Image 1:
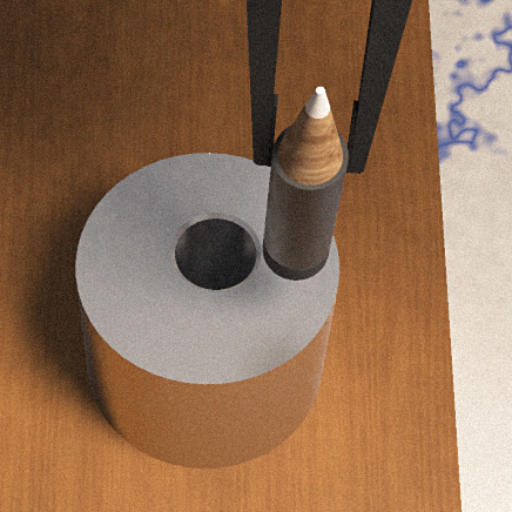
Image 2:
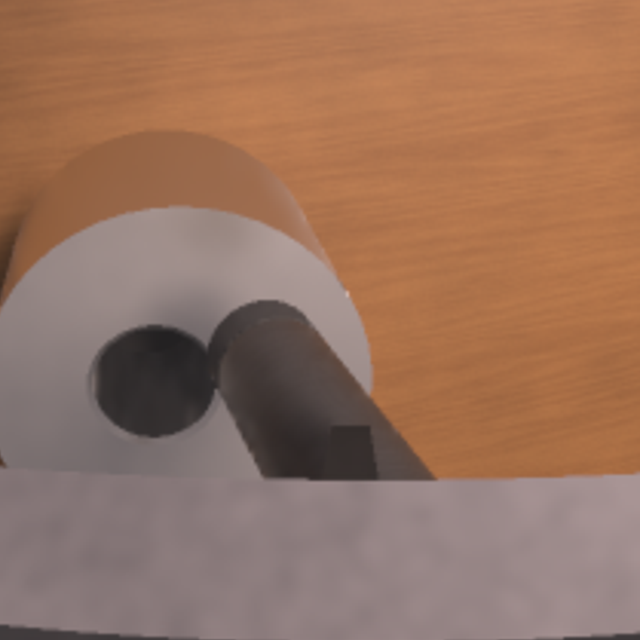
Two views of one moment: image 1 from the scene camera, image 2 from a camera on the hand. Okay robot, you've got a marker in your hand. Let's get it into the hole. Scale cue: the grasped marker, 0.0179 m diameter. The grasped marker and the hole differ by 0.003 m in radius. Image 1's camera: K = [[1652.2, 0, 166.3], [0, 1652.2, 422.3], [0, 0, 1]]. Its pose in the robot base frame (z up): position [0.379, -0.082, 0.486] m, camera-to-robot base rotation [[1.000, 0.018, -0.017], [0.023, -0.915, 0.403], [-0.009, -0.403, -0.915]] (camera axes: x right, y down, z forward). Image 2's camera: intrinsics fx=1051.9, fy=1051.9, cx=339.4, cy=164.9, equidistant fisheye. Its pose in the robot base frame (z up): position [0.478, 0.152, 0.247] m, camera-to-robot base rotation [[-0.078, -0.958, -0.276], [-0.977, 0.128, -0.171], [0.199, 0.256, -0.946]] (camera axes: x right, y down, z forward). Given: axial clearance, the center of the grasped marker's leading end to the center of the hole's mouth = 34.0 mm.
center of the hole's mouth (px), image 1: (215, 251)
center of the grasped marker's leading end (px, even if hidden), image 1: (295, 250)
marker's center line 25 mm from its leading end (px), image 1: (301, 213)
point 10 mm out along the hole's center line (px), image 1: (216, 234)
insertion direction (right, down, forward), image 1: [0.01, 0.40, 0.92]
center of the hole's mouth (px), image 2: (154, 387)
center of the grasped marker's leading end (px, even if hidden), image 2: (260, 350)
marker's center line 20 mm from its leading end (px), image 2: (297, 406)
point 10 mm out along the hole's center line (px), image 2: (157, 411)
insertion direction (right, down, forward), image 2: [-0.20, -0.26, 0.95]
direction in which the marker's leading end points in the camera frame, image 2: [-0.32, -0.24, 0.92]
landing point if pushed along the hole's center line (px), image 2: (237, 274)
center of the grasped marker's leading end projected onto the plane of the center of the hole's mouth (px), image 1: (288, 309)
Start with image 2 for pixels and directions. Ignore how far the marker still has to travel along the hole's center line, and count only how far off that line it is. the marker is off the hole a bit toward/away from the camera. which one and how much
toward, 20 mm
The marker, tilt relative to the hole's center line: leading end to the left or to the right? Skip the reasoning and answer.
left
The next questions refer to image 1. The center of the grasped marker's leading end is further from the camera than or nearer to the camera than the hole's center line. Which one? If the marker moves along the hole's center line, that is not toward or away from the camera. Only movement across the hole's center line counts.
nearer
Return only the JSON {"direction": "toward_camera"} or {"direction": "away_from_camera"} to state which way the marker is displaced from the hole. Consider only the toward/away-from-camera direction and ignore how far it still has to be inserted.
{"direction": "toward_camera"}
